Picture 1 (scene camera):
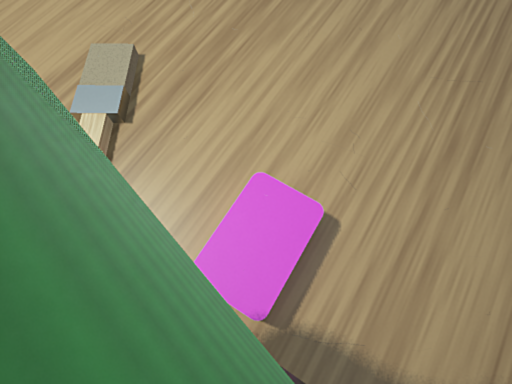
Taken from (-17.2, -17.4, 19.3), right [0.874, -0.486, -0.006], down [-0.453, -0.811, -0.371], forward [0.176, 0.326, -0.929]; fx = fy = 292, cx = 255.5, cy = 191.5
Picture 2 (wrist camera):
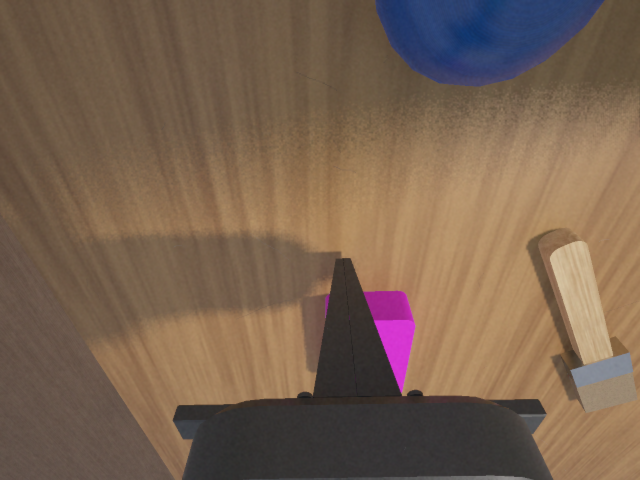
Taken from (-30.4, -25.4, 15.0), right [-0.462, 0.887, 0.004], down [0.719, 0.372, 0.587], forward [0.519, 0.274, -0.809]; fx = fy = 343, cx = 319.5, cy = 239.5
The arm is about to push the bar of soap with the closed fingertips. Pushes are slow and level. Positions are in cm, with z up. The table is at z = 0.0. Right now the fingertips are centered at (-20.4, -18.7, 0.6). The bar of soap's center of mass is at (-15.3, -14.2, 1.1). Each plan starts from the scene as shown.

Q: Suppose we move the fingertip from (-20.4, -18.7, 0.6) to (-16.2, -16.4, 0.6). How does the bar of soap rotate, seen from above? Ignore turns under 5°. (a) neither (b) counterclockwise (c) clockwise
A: b

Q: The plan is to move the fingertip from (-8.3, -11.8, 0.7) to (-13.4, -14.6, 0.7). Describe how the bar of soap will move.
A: It slides, and turns clockwise by about 10° (seen from above).

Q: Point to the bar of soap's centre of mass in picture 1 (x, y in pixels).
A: (259, 243)

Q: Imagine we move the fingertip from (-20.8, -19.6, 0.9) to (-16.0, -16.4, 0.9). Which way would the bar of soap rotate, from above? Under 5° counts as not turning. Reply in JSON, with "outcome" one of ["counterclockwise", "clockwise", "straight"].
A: {"outcome": "counterclockwise"}

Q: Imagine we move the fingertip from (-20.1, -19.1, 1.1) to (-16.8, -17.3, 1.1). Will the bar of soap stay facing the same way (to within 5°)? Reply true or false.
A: false

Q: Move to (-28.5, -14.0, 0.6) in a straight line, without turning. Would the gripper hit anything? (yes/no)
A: no
